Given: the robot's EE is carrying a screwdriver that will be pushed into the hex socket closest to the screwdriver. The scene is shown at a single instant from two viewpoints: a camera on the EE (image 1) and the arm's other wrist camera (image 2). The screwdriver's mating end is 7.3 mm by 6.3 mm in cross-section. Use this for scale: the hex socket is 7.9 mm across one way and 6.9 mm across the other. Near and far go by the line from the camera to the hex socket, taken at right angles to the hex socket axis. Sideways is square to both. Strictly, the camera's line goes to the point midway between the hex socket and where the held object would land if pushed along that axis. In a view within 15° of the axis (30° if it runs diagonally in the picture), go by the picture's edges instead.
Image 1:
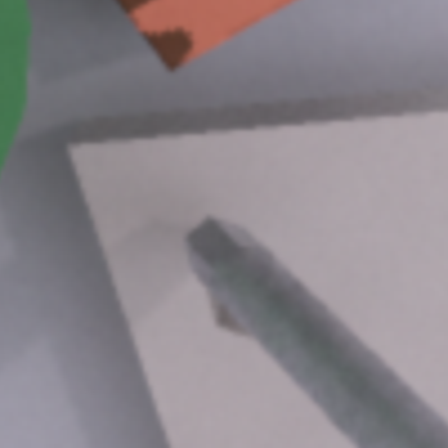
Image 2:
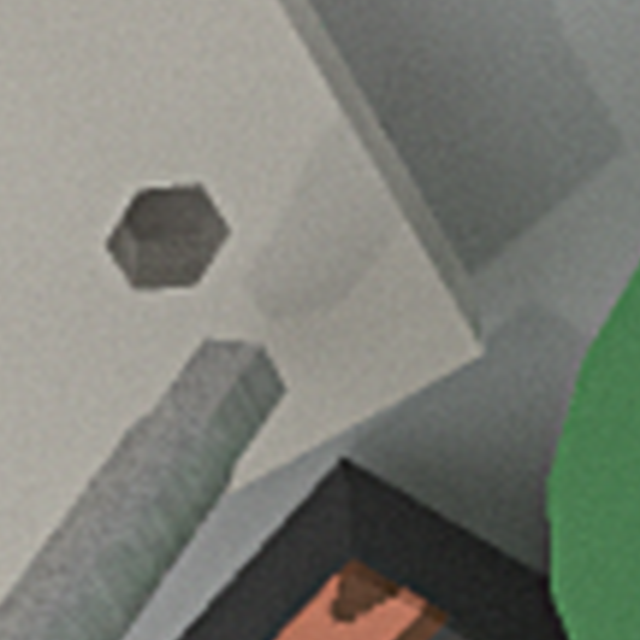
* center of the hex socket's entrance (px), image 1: (243, 305)
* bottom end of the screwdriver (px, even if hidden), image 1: (217, 248)
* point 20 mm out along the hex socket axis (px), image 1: (234, 367)
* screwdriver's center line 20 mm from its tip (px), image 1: (283, 315)
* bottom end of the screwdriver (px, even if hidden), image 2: (232, 381)
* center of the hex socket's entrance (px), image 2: (167, 238)
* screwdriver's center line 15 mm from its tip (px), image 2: (146, 502)
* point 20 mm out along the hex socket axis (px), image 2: (165, 364)
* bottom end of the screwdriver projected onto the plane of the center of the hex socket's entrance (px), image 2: (231, 338)
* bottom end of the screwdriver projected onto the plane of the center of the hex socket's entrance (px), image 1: (221, 230)

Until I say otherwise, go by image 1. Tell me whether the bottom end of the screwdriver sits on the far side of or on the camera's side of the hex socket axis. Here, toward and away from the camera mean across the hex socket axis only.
camera's side

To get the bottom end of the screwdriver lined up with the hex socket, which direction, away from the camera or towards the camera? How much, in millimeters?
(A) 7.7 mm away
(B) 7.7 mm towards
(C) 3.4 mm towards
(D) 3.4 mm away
A

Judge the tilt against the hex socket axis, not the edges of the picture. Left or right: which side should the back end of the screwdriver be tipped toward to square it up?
Left
